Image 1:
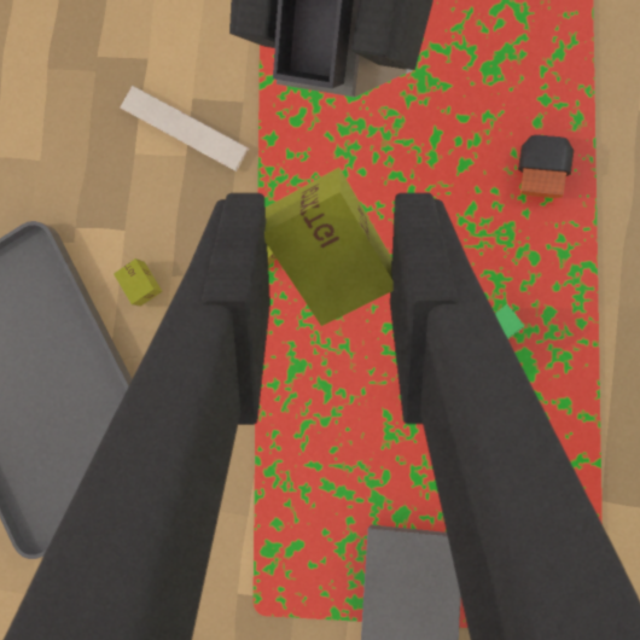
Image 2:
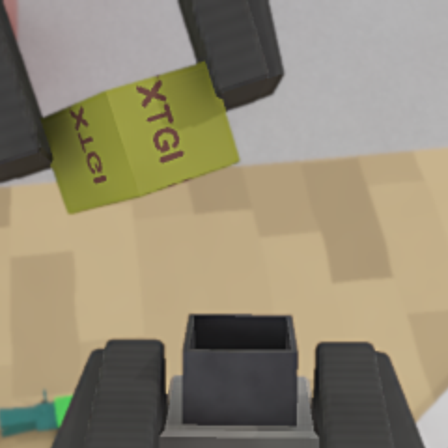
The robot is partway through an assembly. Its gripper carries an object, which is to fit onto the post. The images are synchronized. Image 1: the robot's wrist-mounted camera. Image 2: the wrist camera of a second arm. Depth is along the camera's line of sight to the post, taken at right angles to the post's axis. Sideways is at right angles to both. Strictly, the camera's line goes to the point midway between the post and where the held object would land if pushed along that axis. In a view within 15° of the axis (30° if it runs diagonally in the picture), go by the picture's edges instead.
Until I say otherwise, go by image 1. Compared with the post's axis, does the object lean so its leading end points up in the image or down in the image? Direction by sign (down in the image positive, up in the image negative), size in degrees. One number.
-14
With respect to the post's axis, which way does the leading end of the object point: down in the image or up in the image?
up
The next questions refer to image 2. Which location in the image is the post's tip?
[240, 332]
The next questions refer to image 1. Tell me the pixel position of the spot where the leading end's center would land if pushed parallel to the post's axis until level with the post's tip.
[346, 218]
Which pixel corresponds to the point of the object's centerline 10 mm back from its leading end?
[330, 253]
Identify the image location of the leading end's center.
[330, 232]
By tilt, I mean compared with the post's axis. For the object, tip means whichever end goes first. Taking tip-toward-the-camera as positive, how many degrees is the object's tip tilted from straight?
-12 degrees
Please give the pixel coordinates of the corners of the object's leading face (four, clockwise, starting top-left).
[265, 206], [339, 166], [392, 258], [321, 293]
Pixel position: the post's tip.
[306, 35]
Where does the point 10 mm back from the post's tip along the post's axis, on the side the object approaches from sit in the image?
[289, 39]
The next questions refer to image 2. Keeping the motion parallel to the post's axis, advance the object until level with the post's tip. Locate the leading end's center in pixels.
[153, 271]
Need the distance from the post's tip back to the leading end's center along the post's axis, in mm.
11.8 mm
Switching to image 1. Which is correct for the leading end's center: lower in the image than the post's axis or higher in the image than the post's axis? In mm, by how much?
lower, 37.0 mm
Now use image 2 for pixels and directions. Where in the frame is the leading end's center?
[152, 189]
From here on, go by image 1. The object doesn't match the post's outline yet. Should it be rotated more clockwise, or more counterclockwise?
It should be rotated more clockwise.
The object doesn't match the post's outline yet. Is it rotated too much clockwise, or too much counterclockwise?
It's rotated too much counterclockwise.
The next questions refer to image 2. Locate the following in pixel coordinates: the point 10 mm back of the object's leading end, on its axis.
[129, 120]
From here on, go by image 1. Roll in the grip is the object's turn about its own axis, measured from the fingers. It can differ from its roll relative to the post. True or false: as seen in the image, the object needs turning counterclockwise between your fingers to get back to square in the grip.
False
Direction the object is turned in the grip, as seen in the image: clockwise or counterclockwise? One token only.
counterclockwise
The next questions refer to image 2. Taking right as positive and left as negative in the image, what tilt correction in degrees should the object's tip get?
-18°
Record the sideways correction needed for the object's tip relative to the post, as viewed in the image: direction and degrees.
Left, 18°
